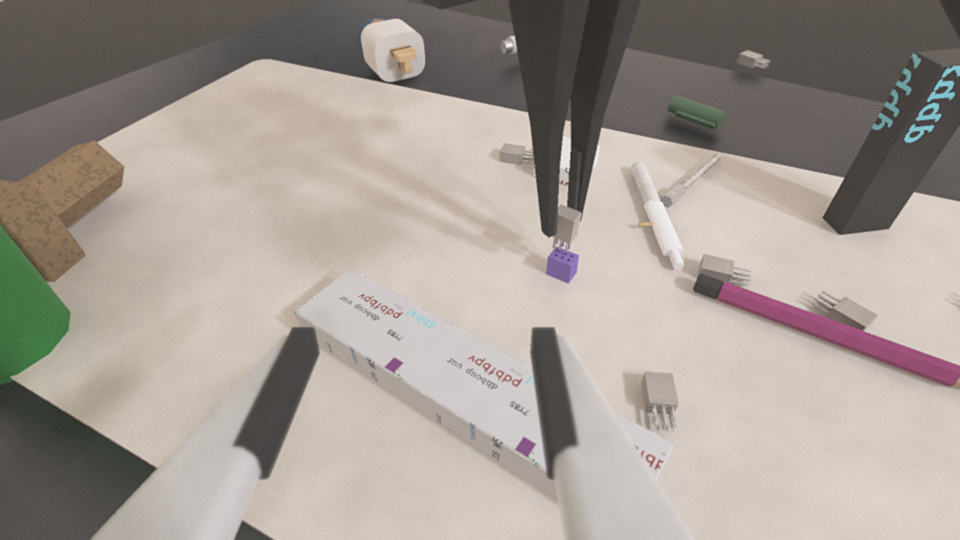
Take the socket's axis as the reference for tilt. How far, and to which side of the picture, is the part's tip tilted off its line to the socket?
3° to the left
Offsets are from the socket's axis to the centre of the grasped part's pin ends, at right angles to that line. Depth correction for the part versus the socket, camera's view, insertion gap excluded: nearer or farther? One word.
nearer
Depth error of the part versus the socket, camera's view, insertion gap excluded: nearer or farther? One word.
farther
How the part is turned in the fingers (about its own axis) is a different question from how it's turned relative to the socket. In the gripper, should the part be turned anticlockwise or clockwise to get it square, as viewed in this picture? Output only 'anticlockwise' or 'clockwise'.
clockwise
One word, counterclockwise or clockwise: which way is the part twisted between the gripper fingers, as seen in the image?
counterclockwise
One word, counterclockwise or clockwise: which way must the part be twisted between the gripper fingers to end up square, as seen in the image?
clockwise
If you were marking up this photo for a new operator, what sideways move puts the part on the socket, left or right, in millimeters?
Right, 2 mm
